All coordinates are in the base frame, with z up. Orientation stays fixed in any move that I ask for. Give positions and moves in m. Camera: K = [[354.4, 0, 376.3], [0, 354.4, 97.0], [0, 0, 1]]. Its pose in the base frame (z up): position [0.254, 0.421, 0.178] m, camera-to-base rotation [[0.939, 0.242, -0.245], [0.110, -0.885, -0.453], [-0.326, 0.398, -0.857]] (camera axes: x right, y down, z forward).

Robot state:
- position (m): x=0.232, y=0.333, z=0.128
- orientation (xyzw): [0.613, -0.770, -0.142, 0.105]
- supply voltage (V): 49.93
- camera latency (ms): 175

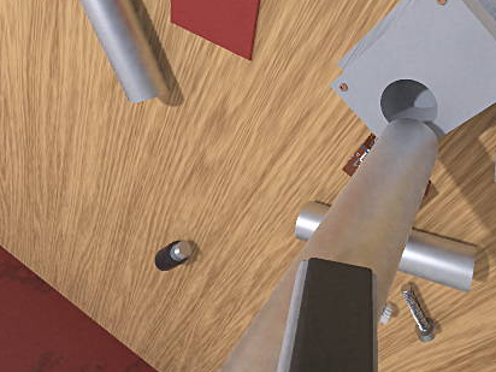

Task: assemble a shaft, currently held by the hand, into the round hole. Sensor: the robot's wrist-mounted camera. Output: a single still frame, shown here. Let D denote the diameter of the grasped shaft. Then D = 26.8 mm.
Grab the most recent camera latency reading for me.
175 ms
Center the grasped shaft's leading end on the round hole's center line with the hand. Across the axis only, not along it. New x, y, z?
x=0.227, y=0.347, z=0.128
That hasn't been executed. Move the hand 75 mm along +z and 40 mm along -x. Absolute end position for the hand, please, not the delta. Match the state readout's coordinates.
x=0.192, y=0.333, z=0.203
